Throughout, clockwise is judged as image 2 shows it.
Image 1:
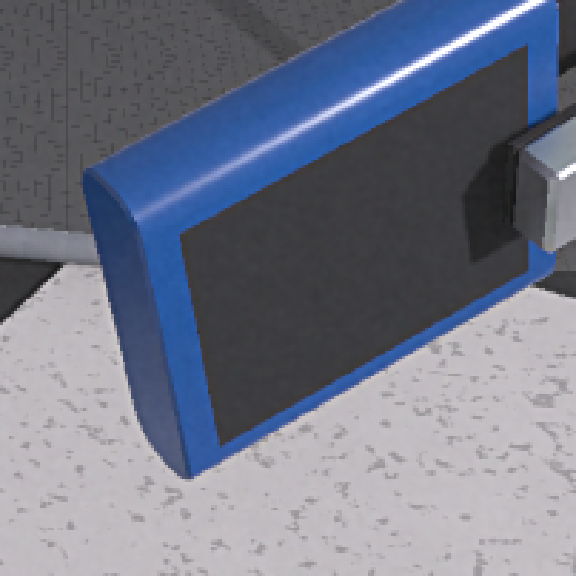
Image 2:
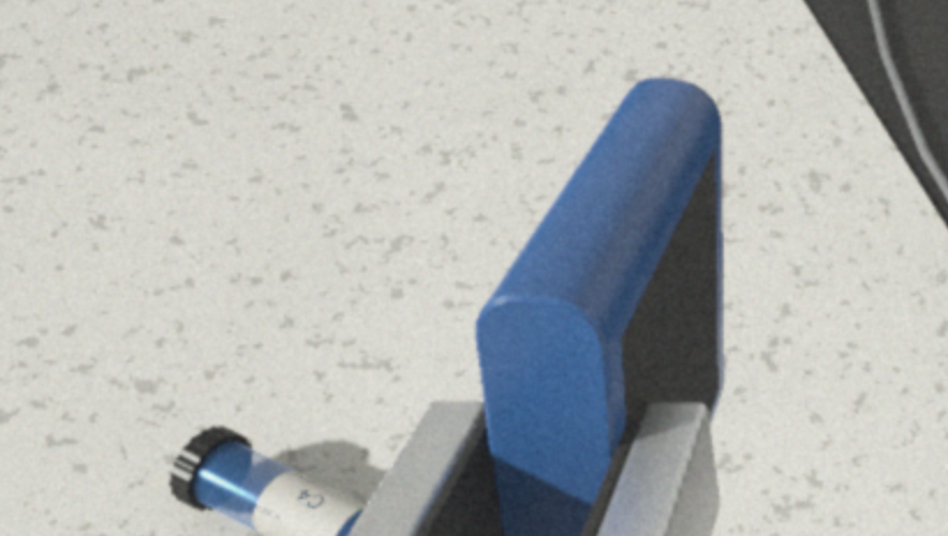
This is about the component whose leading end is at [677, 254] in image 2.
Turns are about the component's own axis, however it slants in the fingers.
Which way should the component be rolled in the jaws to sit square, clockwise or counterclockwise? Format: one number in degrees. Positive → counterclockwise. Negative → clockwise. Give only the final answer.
6
